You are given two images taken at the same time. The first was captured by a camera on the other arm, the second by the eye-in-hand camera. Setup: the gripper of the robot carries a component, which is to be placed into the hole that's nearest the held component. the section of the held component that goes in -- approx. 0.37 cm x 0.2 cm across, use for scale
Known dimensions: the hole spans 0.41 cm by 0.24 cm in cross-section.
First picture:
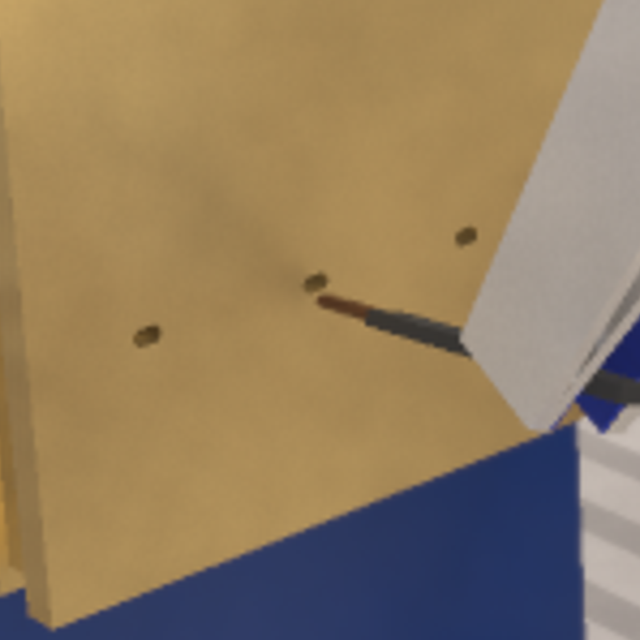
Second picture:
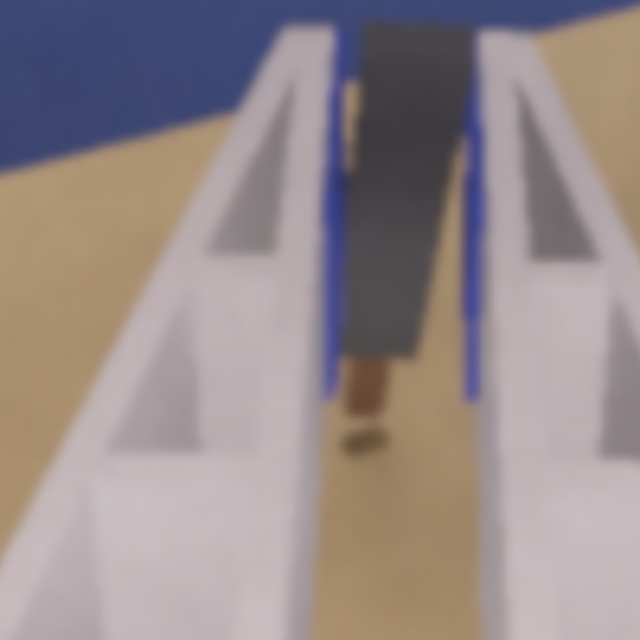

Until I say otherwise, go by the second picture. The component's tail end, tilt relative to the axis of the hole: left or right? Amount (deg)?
Right, 3°
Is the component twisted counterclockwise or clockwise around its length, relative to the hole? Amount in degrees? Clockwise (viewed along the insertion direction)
Unclear from this view: probably between 37° clockwise and 0°. A closer look or another angle would help.
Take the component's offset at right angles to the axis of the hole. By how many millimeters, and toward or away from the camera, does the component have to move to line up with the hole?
1.7 mm toward the camera.
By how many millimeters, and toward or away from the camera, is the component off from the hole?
1.7 mm away from the camera.
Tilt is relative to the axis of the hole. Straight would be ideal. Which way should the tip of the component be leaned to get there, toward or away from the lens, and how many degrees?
Toward the lens, 2°
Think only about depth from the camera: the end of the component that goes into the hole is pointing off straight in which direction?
Away from the camera
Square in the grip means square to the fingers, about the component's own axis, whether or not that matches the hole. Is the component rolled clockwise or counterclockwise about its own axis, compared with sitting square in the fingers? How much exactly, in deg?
Can't tell exactly from this view: probably between 19° clockwise and 18° counterclockwise. I'd look again from closer, or from another side.
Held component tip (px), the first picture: [327, 301]
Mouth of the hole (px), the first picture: [315, 283]
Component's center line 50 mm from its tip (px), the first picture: [590, 380]
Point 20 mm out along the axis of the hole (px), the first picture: [416, 317]
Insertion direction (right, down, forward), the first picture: [-0.63, -0.13, 0.77]
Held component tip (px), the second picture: [363, 408]
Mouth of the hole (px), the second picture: [364, 441]
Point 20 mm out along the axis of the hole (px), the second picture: [366, 335]
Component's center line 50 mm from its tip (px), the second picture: [410, 107]
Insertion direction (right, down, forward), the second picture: [-0.02, 0.53, 0.85]
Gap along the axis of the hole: 2.7 mm
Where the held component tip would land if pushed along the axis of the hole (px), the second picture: [363, 422]
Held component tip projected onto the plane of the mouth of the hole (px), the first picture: [314, 296]
